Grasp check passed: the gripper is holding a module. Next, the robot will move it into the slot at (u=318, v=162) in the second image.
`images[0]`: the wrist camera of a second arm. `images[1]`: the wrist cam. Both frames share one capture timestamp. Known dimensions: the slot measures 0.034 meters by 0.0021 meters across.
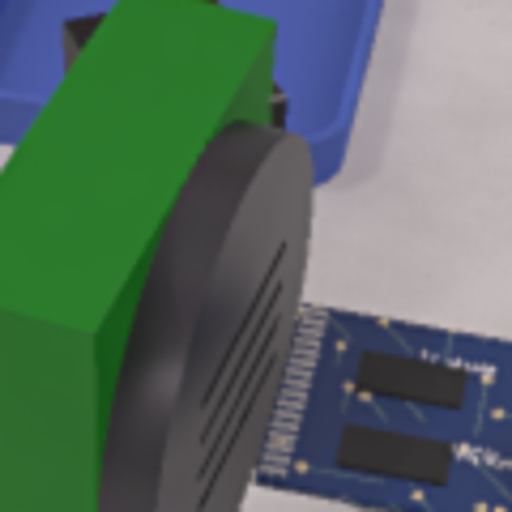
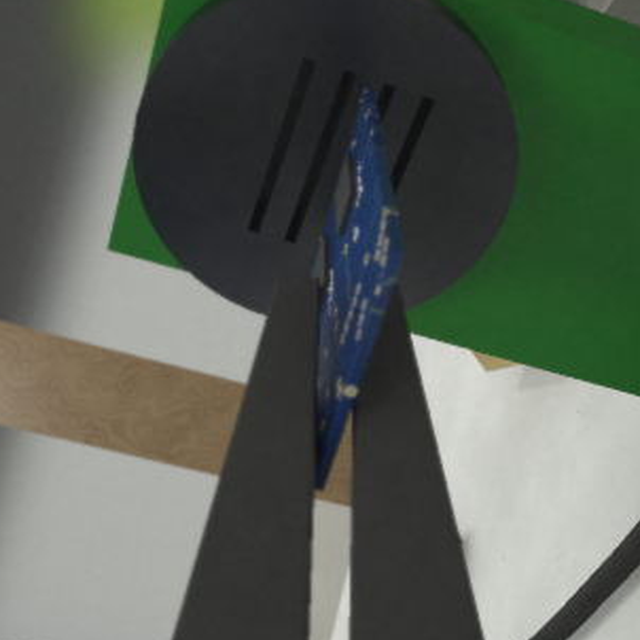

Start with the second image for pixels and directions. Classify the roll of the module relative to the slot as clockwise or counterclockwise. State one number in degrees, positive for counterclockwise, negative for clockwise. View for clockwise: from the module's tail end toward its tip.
3

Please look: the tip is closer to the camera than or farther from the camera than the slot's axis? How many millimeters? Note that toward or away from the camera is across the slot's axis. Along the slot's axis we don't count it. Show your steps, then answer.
The second image: tip at (341, 183), slot at (318, 162)
The first image: tip at (278, 390), slot at (242, 359)
Let g be the gap along the axis, d the offset away from the second image's camera, and s the offset to the right in the second image
s ≈ 4.0 mm
In the second image it looks 3.2 mm out along the axis: 0.46 g + 0.89 d - 0.02 s = 3.2
In the first image it looks 5.8 mm out along the axis: 0.98 g - 0.1 d + 0.17 s = 5.8
Solving: g = 5.3 mm, d = 0.9 mm
So: 0.9 mm farther

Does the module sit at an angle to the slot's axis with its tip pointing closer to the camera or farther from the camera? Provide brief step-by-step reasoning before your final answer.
If it were straight, the module would be seen about 29° from end-on
It's seen about 22° from end-on
Its tail end leans 29 - 22 = 7° closer to the camera, so its tip points farther from the camera
So: farther

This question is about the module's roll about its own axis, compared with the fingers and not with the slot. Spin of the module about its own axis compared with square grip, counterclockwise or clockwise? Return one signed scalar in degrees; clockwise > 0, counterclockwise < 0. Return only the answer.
14

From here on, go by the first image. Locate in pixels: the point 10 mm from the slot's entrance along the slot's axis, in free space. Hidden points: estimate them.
(313, 378)

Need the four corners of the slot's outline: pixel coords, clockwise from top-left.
(282, 276), (281, 287), (200, 448), (201, 437)

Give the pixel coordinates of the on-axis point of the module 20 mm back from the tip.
(422, 417)

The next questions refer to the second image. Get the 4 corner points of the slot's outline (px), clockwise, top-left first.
(344, 69), (356, 74), (295, 243), (283, 240)

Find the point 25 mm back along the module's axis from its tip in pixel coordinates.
(345, 249)

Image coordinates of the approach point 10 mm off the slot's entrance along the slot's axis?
(316, 191)

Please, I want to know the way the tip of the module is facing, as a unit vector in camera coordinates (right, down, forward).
[-0.04, -0.50, 0.87]

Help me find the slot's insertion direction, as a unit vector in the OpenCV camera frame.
[0.00, -0.59, 0.81]

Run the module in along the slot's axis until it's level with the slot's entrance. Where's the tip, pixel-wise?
(341, 168)

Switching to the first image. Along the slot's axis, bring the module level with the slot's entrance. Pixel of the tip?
(241, 380)

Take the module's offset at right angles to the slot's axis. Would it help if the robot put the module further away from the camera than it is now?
No
